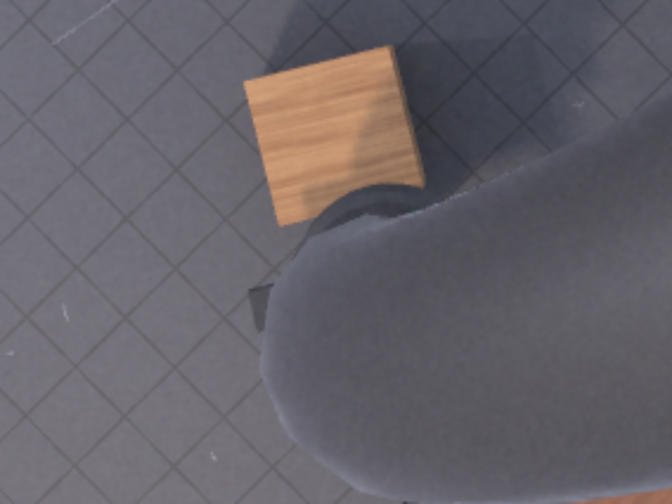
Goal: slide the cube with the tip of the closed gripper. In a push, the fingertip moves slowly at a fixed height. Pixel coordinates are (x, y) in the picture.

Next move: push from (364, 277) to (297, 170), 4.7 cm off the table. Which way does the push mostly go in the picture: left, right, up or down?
up

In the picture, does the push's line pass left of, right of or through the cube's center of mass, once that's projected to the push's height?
Left of it

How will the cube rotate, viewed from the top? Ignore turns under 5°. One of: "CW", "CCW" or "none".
CW
